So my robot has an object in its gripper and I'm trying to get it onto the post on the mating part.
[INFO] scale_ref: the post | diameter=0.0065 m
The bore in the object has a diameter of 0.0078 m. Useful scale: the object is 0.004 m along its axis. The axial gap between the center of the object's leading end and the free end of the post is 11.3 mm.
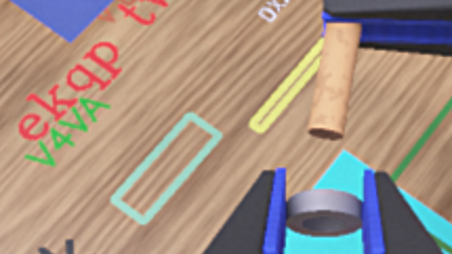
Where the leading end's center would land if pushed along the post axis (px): (334, 143)
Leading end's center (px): (324, 203)
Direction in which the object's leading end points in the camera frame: [0.01, -0.93, 0.38]

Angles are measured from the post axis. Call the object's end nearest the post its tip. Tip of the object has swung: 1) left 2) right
1

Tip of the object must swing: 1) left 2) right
2

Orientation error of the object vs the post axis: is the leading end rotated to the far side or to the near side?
Far side

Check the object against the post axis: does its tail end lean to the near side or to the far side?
Near side
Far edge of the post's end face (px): (324, 139)
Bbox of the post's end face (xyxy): [307, 128, 343, 140]
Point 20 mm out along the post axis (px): (306, 244)
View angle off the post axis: 73 degrees
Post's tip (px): (325, 134)
